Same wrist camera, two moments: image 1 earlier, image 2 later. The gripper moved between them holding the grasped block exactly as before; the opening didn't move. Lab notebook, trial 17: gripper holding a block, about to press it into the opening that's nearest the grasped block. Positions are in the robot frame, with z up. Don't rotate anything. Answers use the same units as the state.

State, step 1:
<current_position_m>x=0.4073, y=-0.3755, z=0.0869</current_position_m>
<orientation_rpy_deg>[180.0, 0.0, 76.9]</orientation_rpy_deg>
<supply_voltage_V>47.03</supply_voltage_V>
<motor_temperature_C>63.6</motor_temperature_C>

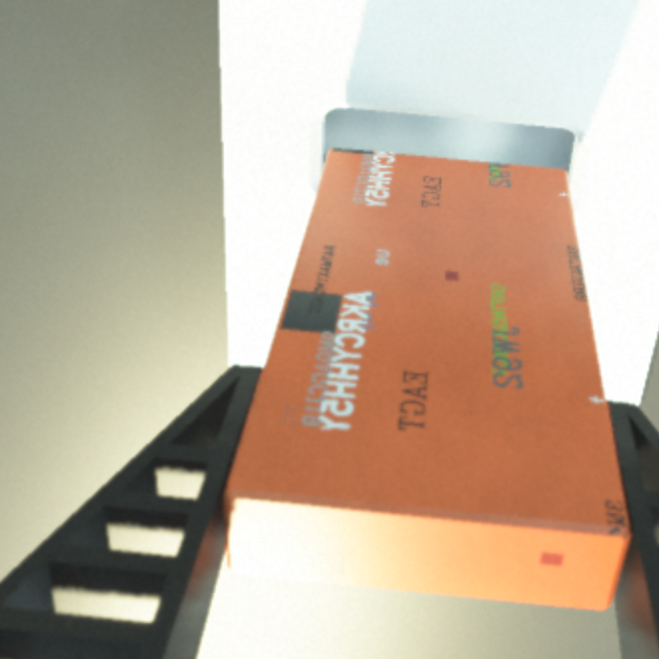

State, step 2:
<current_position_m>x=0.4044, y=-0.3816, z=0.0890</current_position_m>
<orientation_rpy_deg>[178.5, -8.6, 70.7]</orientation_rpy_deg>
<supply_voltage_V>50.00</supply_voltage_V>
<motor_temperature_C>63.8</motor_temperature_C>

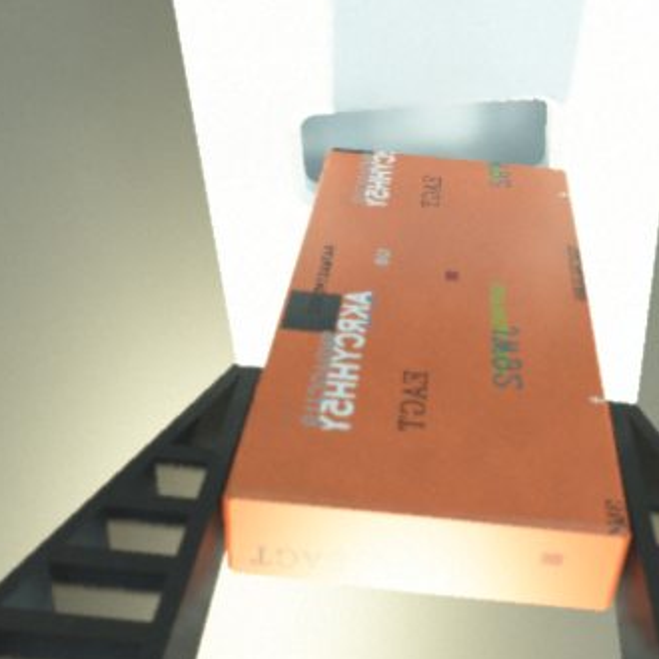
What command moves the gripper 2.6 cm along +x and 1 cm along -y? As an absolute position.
x=0.4304, y=-0.3916, z=0.0890
